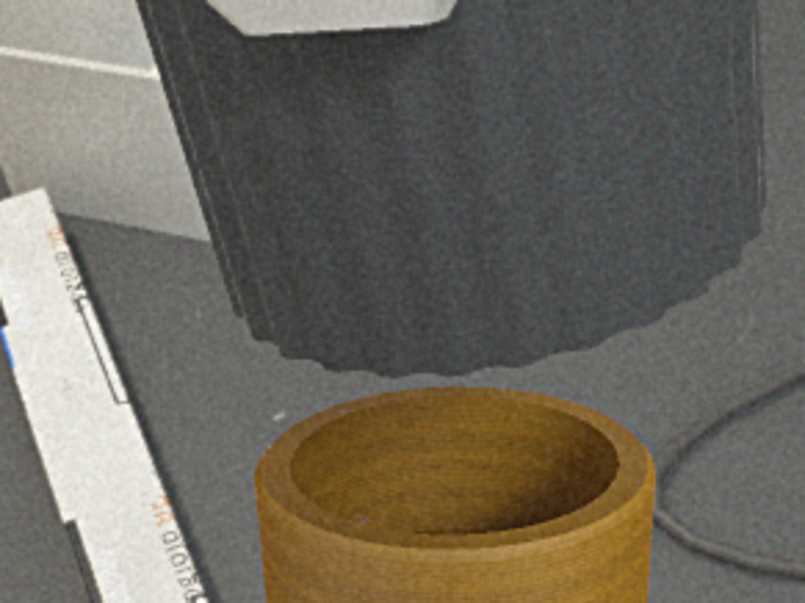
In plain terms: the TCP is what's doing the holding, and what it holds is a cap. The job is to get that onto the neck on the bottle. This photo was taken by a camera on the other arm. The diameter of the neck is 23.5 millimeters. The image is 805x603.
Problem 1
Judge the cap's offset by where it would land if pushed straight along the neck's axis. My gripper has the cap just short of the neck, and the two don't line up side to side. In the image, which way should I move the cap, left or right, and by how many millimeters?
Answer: Left, 2.2 mm
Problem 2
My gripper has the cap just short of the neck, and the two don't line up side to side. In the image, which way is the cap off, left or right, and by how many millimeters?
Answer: Right, 2.2 mm
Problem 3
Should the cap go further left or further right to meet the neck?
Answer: left
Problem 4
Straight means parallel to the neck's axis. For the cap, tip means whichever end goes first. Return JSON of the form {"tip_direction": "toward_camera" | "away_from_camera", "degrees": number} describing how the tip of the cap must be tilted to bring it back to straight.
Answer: {"tip_direction": "toward_camera", "degrees": 9}
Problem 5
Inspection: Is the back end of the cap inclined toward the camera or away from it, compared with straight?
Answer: The back end is inclined 9° toward the camera.
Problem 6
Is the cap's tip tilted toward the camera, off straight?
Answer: No.
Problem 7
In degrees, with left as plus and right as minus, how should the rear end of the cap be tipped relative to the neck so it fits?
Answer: -9°
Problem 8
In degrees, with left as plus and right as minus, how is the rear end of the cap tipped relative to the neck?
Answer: +9°
